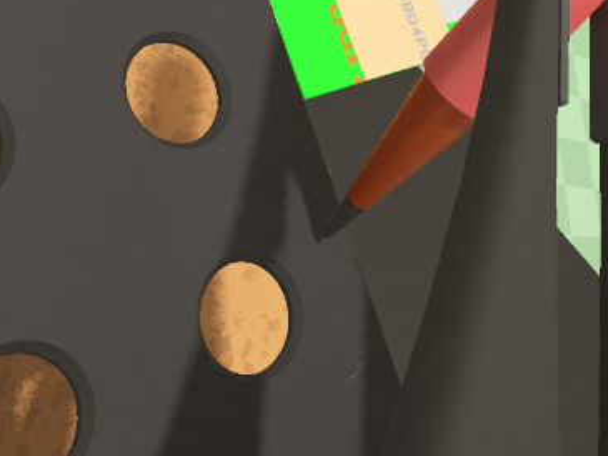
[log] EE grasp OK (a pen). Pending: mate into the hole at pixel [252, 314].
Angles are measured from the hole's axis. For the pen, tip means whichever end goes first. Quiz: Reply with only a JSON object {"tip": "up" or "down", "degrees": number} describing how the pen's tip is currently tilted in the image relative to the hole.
{"tip": "down", "degrees": 25}
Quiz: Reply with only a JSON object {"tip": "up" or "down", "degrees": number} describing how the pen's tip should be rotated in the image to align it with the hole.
{"tip": "up", "degrees": 25}
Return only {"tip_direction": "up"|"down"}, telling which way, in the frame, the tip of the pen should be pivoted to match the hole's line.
{"tip_direction": "up"}
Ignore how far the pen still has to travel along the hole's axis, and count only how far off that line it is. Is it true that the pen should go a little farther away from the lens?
No
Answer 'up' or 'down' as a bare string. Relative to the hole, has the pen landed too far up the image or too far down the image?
up
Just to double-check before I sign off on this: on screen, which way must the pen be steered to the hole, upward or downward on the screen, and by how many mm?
Downward, 5.7 mm
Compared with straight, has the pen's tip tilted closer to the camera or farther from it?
Closer to the camera.
